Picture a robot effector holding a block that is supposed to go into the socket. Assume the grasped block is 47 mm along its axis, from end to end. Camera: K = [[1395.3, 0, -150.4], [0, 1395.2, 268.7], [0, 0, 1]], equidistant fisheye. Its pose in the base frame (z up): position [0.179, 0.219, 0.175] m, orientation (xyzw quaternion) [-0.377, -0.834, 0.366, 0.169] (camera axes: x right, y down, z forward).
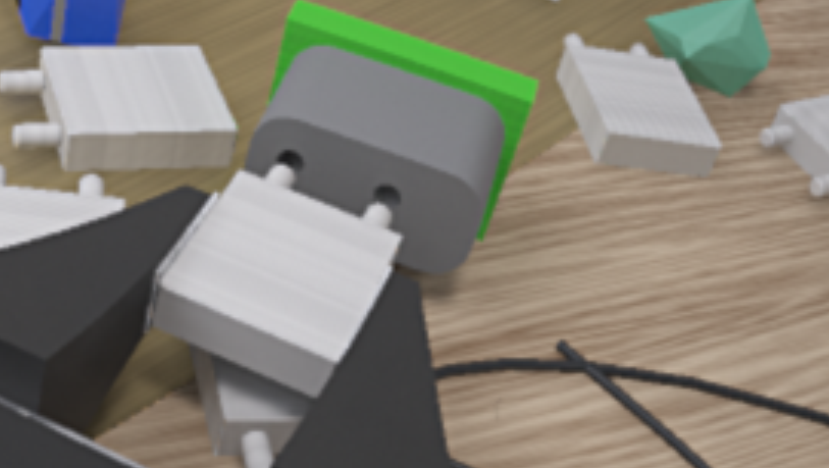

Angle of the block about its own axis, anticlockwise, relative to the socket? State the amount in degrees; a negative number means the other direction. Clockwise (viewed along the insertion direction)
0

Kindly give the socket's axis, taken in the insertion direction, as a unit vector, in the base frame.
[-0.98, -0.19, 0.00]

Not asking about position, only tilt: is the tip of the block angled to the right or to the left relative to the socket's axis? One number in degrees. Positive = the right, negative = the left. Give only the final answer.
+4

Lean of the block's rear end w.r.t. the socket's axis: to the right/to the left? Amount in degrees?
left, 4°

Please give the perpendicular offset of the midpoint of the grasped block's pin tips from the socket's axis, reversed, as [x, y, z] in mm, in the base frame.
[0.0, 0.1, 0.1]

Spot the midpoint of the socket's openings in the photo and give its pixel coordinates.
(338, 179)

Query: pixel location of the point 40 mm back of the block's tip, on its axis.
(256, 319)

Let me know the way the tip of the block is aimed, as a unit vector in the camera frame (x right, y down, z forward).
[0.56, -0.55, 0.62]

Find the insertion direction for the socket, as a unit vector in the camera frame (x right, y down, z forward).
[0.50, -0.58, 0.64]

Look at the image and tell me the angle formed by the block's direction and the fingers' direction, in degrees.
1°

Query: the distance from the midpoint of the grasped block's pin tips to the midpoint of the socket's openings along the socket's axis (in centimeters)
0.49 cm

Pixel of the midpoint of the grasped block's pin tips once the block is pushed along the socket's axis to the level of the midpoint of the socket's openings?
(338, 179)

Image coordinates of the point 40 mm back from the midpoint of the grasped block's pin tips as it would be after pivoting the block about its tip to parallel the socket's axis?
(270, 327)
